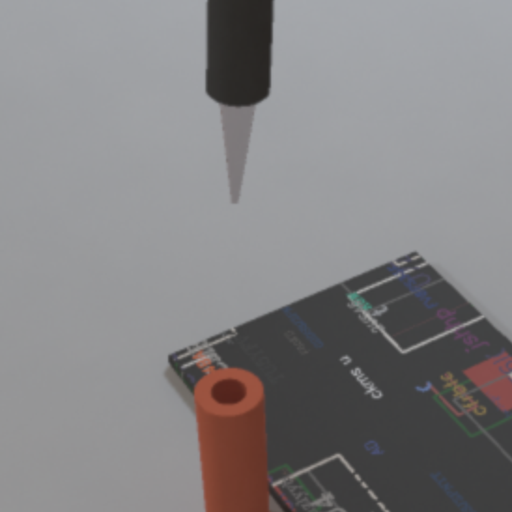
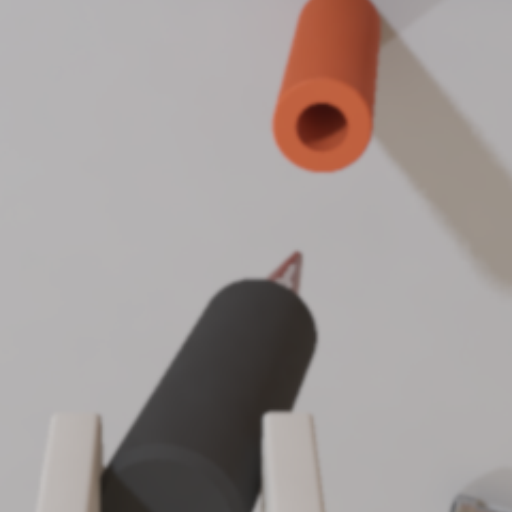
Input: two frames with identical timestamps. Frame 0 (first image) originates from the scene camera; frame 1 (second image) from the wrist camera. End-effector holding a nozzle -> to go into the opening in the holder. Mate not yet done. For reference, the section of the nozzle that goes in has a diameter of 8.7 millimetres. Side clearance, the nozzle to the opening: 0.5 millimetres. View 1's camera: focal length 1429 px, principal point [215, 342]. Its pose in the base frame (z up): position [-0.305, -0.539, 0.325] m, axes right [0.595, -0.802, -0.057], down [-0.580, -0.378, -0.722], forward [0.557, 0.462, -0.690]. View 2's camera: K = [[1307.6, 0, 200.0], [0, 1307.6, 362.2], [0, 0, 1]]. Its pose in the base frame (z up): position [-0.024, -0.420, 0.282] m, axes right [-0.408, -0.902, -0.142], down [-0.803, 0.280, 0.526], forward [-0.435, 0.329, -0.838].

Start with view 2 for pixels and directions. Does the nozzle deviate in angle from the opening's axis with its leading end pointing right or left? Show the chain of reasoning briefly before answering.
Leading end at [297, 256]
50 mm back along its center line: [220, 411]
If it were straight, that would be at [260, 469]
The difference has a component of 48.9 px left
At about 9.34 px/mm, that's 48.9 / 9.34 = 5.2 mm
Its back end leans asin(5.2 / 50) = 6° that way, so its leading end points right
=> Right
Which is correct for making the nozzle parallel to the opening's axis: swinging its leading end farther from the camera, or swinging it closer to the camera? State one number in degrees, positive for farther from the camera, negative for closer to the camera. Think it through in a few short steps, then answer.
Leading end at [297, 256]
50 mm back along its center line: [220, 411]
If it were straight, that would be at [260, 469]
The difference has a component of 46.6 px closer to the camera
At about 7.57 px/mm, that's 46.6 / 7.57 = 6.2 mm
Its back end leans asin(6.2 / 50) = 7° that way, so its leading end points farther from the camera
=> -7
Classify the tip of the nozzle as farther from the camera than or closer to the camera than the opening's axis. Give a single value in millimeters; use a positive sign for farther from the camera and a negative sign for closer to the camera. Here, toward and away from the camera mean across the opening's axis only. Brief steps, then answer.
View 2: leading end at [297, 256], opening at [322, 127]
View 1: leading end at [234, 202], opening at [228, 391]
Let g be the gap along the axis, d the offset away from view 2's camera, and s the offset to the right in view 2
s ≈ -0.4 mm
In view 2 it looks 18.1 mm out along the axis: 0.37 g + 0.93 d = 18.1
In view 1 it looks 44.1 mm out along the axis: 0.7 g - 0.25 d - 0.67 s = 44.1
Solving: g = 60.9 mm, d = -4.8 mm
=> -4.8
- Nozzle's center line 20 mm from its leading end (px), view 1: [237, 124]
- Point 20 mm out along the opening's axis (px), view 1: [224, 336]
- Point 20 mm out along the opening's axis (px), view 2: [314, 172]
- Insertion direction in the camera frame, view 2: [0.14, -0.53, 0.84]
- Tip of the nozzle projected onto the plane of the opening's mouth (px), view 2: [324, 100]
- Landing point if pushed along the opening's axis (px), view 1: [245, 384]
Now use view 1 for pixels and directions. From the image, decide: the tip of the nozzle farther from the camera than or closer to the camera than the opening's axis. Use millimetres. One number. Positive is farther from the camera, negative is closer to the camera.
2.1
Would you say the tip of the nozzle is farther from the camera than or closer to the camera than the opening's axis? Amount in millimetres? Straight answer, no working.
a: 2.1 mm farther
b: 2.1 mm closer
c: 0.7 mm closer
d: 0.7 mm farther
a
